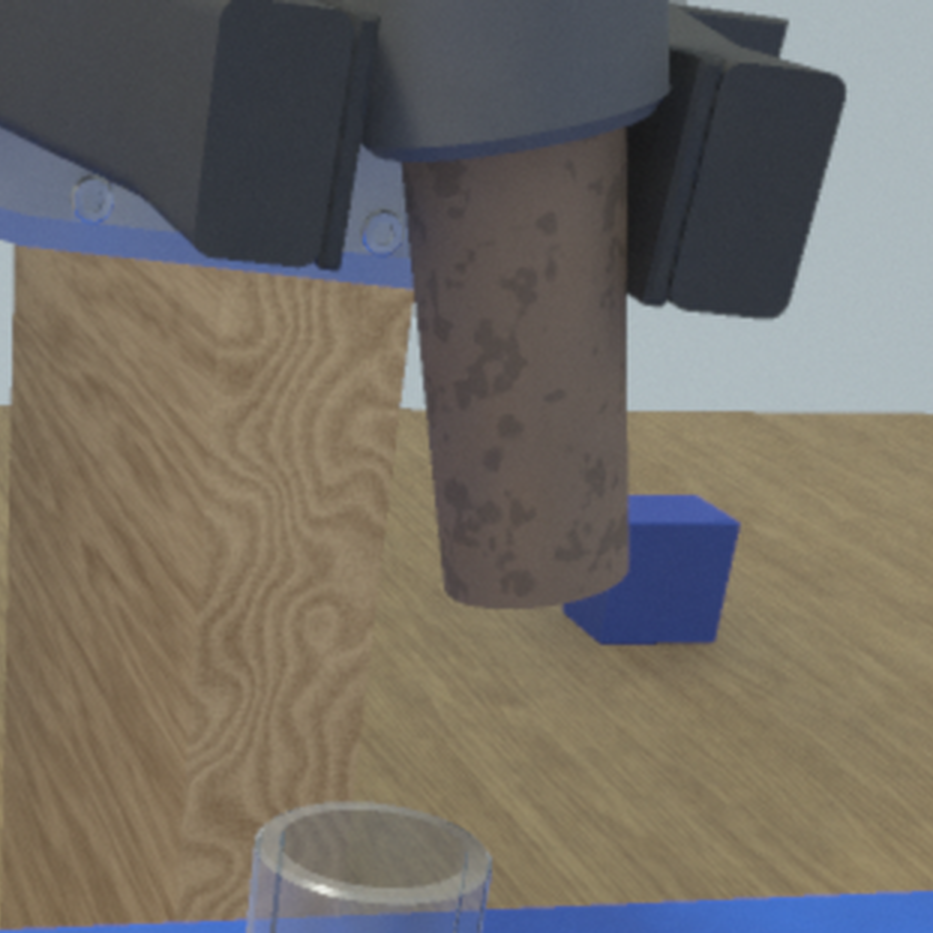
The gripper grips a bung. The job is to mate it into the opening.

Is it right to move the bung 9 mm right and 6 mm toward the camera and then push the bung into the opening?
Not yet. That move goes the wrong way. Tilt the bung's upper end 12.1 degrees right and 3.1 degrees away from the camera, pivoting on its lower end. Move the bung 9 mm left and 6 mm toward the camera. Then guide it straight in.
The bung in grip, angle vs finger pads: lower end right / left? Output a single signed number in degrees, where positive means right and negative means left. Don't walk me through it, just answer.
16.0
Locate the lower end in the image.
(535, 576)
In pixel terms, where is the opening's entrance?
(373, 847)
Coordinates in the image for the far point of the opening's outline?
(381, 811)
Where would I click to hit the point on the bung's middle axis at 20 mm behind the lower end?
(519, 289)
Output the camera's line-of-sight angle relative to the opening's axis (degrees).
66.5
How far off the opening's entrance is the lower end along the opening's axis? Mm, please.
20 mm
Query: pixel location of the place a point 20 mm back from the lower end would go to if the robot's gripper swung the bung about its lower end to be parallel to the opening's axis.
(583, 285)
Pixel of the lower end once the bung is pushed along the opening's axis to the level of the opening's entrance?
(493, 833)
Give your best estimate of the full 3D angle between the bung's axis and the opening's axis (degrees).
12.5
